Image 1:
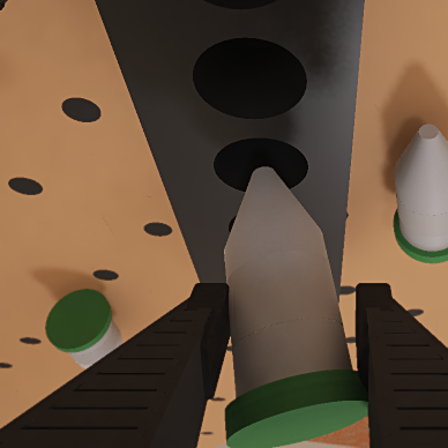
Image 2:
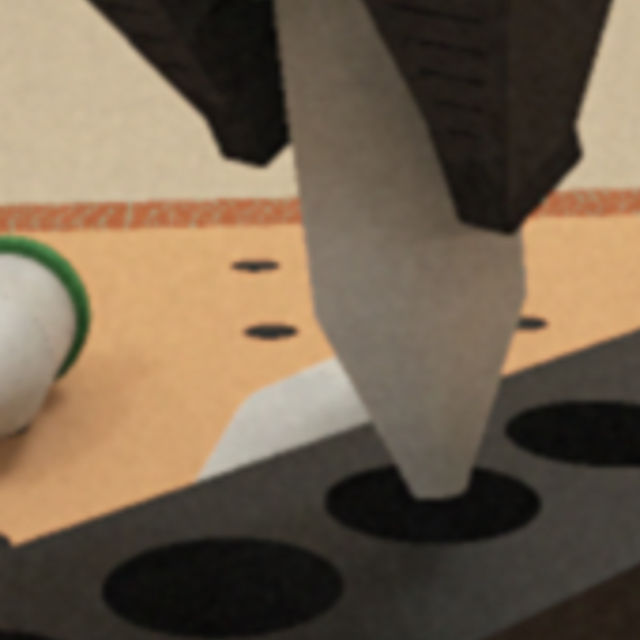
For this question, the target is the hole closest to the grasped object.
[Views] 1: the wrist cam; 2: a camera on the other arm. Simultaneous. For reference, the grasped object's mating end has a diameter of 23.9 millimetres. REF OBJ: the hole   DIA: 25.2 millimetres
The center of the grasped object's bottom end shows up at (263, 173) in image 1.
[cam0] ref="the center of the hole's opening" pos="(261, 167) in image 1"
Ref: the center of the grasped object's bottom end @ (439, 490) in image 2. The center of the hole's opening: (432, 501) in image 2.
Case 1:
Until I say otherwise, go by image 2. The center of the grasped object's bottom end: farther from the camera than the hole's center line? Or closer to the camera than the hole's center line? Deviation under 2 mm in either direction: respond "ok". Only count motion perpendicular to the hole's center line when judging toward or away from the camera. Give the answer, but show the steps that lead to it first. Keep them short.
Image 2: tip at (439, 490), hole at (432, 501)
Image 1: tip at (263, 173), hole at (261, 167)
Let g be the gap along the axis, d the offset away from image 2's camera, and s the offset to the right in image 2
s ≈ 0.8 mm
In image 2 it looks 1.2 mm out along the axis: 0.93 g + 0.38 d = 1.2
In image 1 it looks 0.6 mm across the axis (right is positive): 0.75 d - 0.67 s = 0.6
Solving: g = 0.7 mm, d = 1.5 mm
Answer: ok
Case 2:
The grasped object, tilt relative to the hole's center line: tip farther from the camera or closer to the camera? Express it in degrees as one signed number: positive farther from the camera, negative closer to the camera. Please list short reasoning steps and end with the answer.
If it were straight, the grasped object would be seen about 68° from end-on
It's seen about 75° from end-on
Its back end leans 75 - 68 = 7° farther from the camera, so its tip points closer to the camera
Answer: -7
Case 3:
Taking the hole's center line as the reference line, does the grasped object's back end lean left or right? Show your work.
Tip at (439, 490)
30 mm back along its center line: (412, 225)
If it were straight, that would be at (446, 230)
The difference has a component of 34.3 px left
At about 9.25 px/mm, that's 34.3 / 9.25 = 3.7 mm
Its back end leans asin(3.7 / 30) = 7° that way, so its tip points right
Answer: Left
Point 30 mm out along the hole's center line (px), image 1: (254, 274)
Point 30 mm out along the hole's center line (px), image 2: (438, 239)
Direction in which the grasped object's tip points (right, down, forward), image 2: [0.12, 0.92, 0.38]
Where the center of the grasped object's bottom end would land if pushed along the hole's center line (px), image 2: (439, 496)
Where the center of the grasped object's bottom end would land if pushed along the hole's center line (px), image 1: (263, 171)
